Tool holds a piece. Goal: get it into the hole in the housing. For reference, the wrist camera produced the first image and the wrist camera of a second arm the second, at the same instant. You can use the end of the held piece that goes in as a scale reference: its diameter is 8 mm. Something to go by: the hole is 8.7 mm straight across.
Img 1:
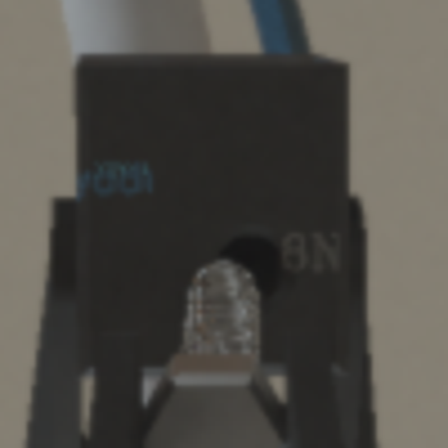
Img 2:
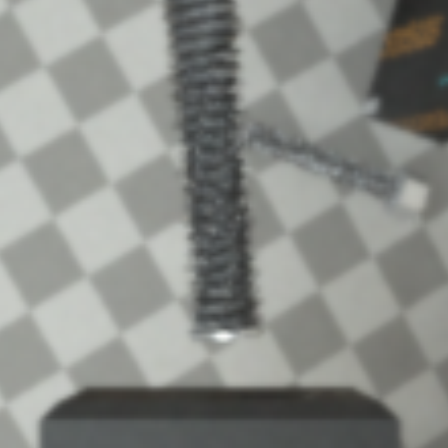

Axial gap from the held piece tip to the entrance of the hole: 6 mm
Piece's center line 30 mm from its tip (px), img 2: [202, 36]
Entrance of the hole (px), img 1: [251, 270]
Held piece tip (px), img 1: [223, 293]
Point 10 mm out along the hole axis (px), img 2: [264, 296]
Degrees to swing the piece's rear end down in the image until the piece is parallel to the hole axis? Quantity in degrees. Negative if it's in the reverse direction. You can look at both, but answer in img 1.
-5
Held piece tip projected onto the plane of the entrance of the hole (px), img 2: [227, 396]
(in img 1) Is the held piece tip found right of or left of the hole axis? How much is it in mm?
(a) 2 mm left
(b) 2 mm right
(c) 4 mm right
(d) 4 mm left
d
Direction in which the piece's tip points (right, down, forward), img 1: [0.03, -0.19, 0.98]
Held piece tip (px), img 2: [227, 336]
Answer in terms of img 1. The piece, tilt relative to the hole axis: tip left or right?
Right
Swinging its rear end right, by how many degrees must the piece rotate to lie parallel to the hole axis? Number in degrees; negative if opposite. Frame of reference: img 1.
5
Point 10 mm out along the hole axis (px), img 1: [257, 284]
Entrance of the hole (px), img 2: [264, 395]
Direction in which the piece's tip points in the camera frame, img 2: [0.08, 0.99, 0.11]
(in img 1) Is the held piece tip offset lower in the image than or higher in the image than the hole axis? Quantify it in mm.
Lower, 2 mm
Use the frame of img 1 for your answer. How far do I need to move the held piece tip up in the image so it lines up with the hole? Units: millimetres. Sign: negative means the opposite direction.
2
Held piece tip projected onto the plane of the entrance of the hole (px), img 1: [220, 285]
